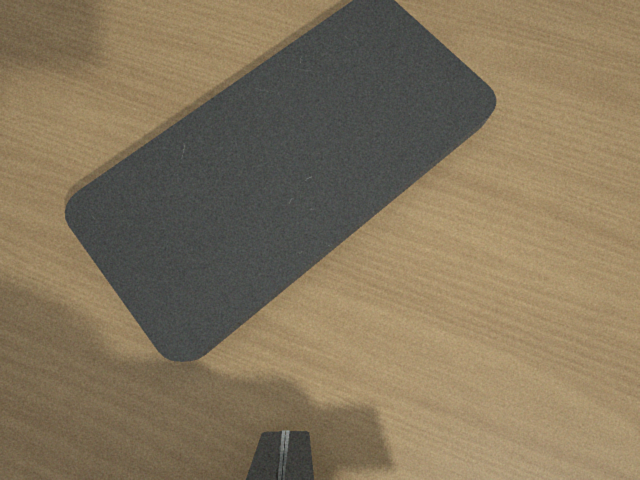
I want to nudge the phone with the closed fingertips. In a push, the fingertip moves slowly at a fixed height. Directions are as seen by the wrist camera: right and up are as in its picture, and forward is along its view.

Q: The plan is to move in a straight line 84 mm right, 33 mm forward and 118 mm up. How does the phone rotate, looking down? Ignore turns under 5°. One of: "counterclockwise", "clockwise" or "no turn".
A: no turn

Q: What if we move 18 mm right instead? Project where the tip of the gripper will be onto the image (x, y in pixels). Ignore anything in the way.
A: (349, 435)
